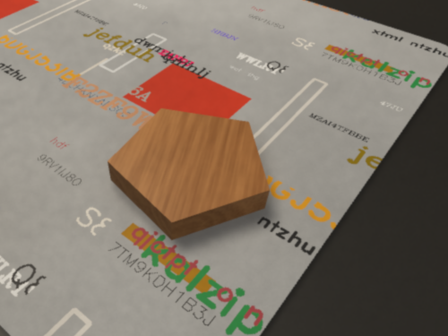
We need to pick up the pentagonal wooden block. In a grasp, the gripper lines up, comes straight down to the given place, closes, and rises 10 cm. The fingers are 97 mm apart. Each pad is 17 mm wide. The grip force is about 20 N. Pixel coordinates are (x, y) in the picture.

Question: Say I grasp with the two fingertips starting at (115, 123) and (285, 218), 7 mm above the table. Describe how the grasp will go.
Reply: It's held firmly, and lifts cleanly.
